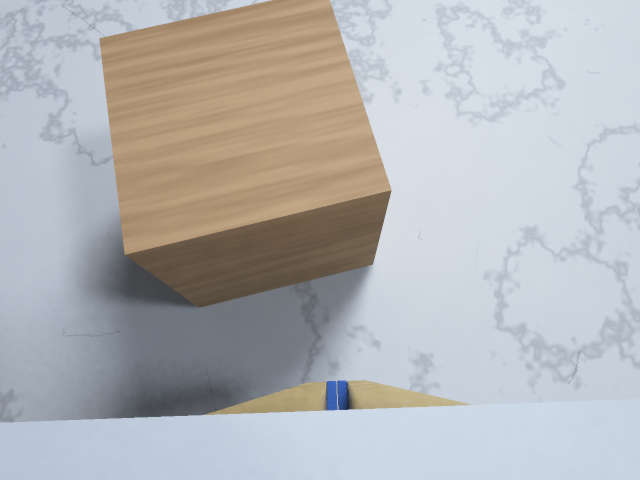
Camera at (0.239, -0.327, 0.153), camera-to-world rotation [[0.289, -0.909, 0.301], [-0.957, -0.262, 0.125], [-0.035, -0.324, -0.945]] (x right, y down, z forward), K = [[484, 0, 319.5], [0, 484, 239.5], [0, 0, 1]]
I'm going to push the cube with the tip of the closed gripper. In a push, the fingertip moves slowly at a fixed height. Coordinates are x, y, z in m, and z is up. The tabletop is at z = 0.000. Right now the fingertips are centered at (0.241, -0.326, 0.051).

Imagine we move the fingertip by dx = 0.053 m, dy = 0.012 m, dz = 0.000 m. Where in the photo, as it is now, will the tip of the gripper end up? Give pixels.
(353, 154)

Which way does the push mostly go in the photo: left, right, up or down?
up

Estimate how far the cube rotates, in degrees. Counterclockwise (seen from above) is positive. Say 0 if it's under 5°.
19

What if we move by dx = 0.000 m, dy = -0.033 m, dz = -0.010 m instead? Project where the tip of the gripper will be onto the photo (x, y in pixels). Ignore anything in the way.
(490, 446)

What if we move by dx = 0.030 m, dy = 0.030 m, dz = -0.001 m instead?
(246, 226)

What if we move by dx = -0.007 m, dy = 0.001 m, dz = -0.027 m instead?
(326, 426)

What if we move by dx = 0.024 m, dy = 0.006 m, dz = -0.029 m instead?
(341, 305)

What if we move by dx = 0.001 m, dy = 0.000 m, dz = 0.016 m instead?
(339, 389)

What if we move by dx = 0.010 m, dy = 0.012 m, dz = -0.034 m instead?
(304, 350)
